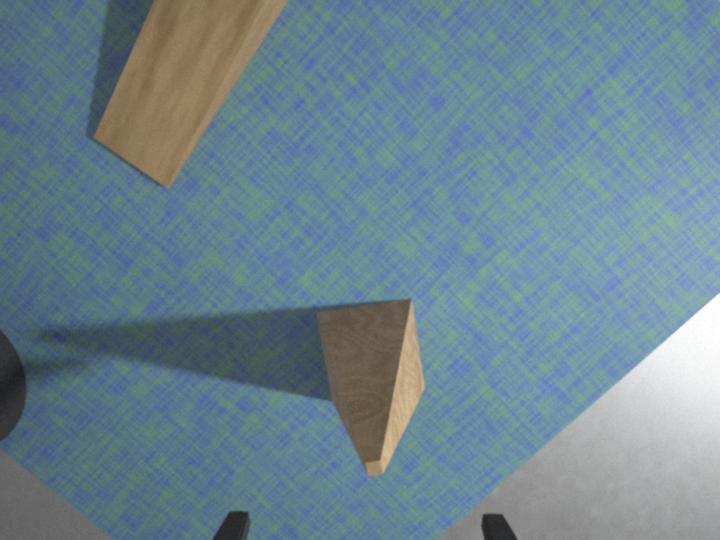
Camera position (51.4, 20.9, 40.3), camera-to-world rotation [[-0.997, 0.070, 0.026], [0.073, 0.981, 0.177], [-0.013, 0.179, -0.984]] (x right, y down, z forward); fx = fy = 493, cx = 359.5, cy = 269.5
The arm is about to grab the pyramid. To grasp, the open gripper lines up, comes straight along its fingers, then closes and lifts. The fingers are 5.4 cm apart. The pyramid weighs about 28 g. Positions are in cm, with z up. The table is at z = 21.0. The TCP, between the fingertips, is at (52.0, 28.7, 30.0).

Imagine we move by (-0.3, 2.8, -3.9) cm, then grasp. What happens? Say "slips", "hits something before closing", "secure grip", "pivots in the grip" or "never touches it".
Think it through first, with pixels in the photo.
Open fingertips: (297, 512) and (465, 513)
Their height above the table: 5.1 cm
Way in: clear.
Between the pads: nothing. They close 2.7 cm to the side of it.
Answer: never touches it

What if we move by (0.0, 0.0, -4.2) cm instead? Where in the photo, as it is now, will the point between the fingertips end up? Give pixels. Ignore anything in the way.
(365, 429)

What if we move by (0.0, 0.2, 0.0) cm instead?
(365, 524)
